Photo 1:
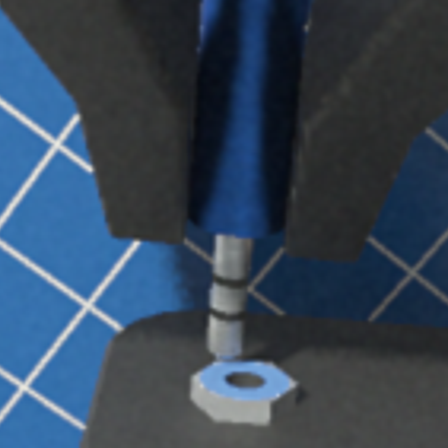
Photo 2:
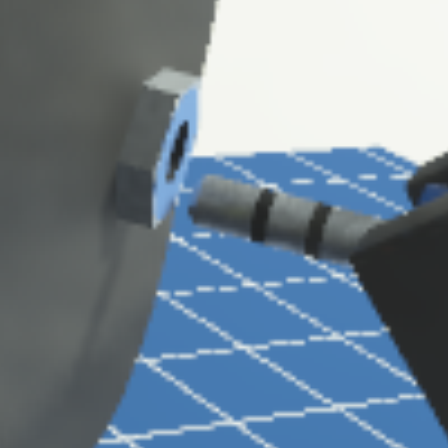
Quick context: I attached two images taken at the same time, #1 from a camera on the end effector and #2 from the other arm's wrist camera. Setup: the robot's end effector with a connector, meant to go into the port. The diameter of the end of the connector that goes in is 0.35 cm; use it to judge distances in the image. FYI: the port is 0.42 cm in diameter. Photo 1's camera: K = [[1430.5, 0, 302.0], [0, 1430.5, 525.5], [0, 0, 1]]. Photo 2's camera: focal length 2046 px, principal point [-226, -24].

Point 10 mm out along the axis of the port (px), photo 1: [251, 284]
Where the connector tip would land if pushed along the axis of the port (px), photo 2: [176, 192]
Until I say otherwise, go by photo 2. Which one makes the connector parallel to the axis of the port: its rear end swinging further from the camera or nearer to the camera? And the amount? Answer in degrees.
2 degrees further
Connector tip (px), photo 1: [224, 353]
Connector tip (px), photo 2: [195, 198]
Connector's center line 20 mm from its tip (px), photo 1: [242, 157]
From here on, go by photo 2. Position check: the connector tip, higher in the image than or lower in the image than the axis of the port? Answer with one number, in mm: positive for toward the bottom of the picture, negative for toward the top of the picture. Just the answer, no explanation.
2
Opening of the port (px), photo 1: [244, 380]
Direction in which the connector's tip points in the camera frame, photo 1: [-0.11, 0.84, 0.53]
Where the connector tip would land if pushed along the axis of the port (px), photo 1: [223, 364]
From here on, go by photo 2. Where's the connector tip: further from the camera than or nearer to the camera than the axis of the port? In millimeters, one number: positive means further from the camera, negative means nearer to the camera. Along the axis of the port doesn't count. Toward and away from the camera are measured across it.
3
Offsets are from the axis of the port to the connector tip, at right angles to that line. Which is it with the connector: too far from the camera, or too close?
Too far from the camera, 3 mm.
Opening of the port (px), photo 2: [176, 152]
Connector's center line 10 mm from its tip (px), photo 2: [348, 238]
